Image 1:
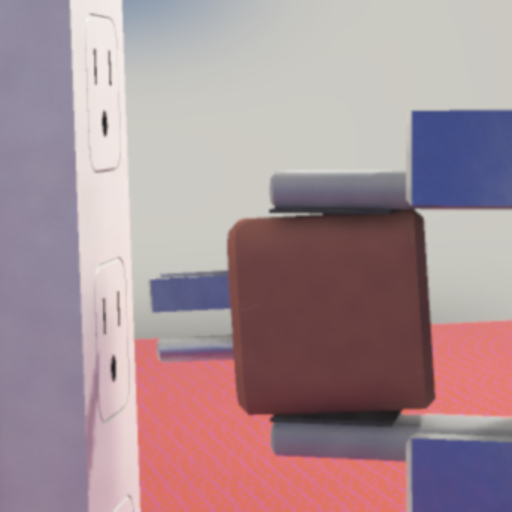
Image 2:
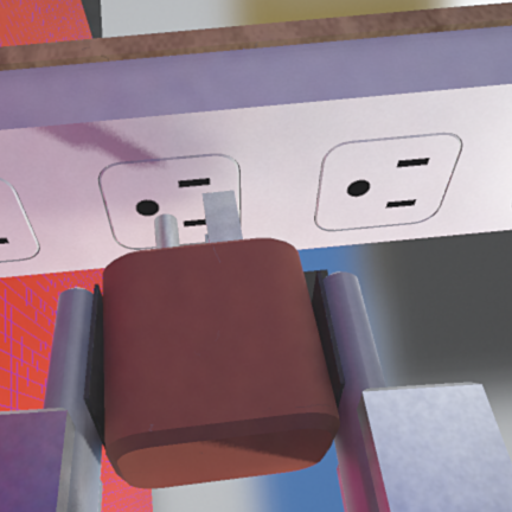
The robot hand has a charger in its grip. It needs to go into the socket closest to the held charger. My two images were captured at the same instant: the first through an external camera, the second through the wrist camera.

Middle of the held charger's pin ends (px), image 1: (156, 319)
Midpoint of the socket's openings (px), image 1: (112, 338)
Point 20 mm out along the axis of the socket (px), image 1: (213, 337)
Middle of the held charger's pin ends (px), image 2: (193, 216)
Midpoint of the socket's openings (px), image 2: (173, 205)
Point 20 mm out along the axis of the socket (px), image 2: (177, 275)
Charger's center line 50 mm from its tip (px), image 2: (224, 454)
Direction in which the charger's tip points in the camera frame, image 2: [-0.12, -0.83, 0.55]
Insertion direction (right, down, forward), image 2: [-0.09, -0.80, 0.59]
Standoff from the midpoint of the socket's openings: 10.2 mm
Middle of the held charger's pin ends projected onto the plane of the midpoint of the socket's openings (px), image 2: (190, 182)
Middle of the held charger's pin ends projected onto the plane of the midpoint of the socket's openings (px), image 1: (104, 320)
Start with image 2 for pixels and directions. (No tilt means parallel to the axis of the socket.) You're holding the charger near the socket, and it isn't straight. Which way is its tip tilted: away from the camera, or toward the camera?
toward
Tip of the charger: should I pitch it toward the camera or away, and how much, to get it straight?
Away, 3°
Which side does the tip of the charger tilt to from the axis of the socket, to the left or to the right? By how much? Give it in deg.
Left, 2 deg
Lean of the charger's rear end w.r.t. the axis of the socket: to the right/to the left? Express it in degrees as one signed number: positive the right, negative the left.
2
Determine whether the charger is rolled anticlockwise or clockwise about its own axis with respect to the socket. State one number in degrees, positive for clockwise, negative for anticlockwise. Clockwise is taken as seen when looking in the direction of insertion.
1
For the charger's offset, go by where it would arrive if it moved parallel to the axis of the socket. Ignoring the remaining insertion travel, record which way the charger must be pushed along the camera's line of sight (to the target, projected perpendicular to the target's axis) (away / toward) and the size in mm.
Away, 6.8 mm
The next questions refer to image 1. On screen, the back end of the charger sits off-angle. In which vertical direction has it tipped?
Up
